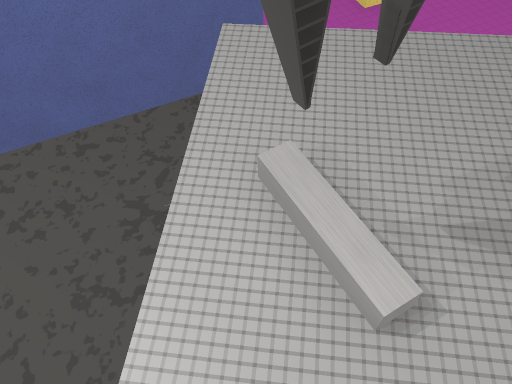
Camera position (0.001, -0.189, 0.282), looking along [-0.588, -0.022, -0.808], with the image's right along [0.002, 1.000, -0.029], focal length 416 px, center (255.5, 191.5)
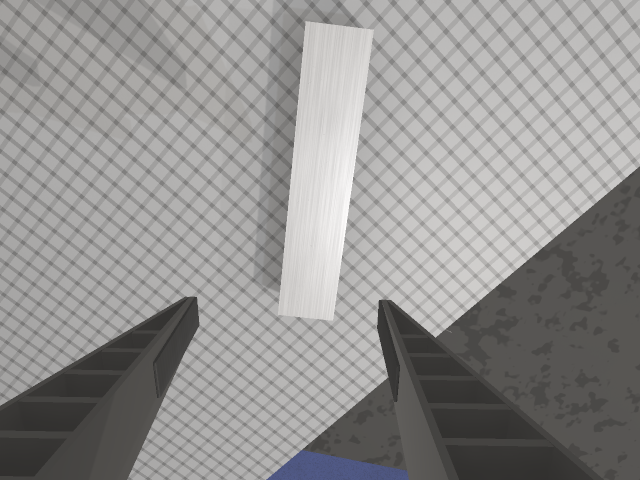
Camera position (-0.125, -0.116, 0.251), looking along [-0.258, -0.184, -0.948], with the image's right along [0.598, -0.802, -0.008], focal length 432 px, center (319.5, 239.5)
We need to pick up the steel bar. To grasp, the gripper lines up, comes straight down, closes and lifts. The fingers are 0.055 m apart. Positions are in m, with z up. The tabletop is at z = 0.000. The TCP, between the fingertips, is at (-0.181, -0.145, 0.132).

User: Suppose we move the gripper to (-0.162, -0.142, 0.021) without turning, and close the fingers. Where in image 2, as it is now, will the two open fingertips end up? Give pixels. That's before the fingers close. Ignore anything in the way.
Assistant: (269, 184) and (371, 186)

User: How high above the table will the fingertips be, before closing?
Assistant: 0.021 m

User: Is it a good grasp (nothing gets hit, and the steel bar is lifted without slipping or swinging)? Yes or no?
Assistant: Yes

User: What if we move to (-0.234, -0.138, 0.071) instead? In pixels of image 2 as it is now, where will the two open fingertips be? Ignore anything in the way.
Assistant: (162, 321) and (279, 322)

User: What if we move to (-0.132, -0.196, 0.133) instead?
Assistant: (432, 284) and (618, 287)

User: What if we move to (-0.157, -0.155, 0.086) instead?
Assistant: (285, 226) and (423, 228)

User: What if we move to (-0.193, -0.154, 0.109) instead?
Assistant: (221, 316) and (370, 318)

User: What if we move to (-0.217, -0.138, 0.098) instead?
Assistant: (161, 324) and (298, 326)

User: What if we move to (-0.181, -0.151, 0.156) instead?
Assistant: (192, 367) and (406, 370)

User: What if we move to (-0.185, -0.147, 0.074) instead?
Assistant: (235, 256) and (361, 257)

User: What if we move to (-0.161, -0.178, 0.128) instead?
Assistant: (323, 316) and (497, 319)
